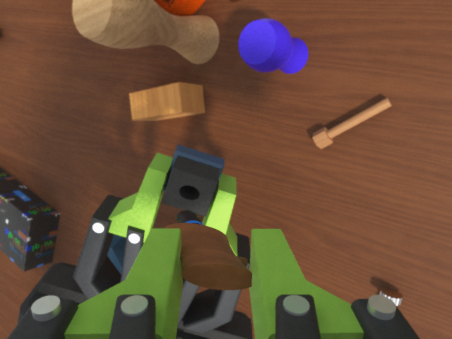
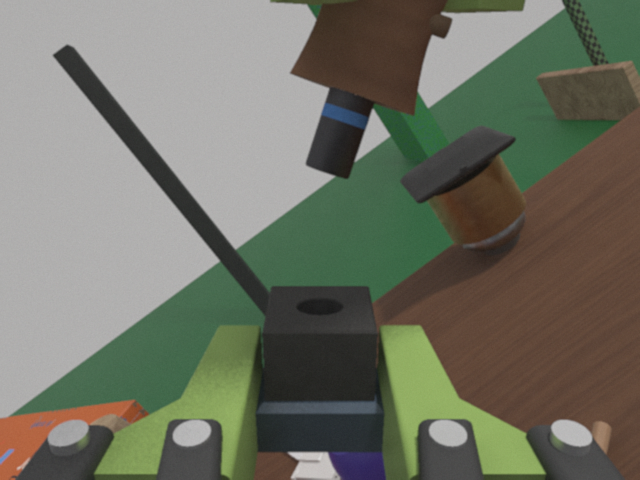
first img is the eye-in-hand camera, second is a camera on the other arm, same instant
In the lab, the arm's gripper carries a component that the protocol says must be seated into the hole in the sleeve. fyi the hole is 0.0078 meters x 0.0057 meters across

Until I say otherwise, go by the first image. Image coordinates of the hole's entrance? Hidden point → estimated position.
[189, 192]

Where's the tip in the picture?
[186, 217]

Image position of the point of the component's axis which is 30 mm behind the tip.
[215, 266]

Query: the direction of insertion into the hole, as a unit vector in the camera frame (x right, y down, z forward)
[0.02, -0.36, 0.93]

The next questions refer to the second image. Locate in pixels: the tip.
[326, 172]

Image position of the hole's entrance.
[320, 306]

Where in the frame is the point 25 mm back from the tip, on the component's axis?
[379, 11]

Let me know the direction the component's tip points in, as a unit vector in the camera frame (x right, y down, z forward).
[-0.31, 0.93, 0.20]

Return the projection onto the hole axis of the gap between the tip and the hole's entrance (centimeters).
2.27 cm

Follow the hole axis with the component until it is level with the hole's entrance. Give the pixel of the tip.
[326, 299]

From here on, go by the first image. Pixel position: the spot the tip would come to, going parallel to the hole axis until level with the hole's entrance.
[193, 188]

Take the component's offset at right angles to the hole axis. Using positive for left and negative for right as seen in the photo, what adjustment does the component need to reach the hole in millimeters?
+1.2 mm

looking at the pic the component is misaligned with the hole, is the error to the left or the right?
to the right

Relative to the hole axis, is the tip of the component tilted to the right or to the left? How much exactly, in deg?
left, 19 degrees

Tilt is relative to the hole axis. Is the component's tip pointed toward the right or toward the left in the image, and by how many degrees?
Toward the left, 19°

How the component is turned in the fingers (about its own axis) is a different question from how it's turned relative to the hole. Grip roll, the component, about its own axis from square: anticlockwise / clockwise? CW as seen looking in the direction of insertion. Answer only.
clockwise

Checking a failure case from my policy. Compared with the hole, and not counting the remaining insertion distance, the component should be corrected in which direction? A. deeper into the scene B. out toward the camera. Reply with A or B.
A

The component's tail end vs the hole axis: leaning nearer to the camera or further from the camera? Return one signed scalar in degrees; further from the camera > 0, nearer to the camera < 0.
-8

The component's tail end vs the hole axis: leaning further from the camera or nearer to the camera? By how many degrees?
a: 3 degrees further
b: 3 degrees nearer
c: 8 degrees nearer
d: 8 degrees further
c
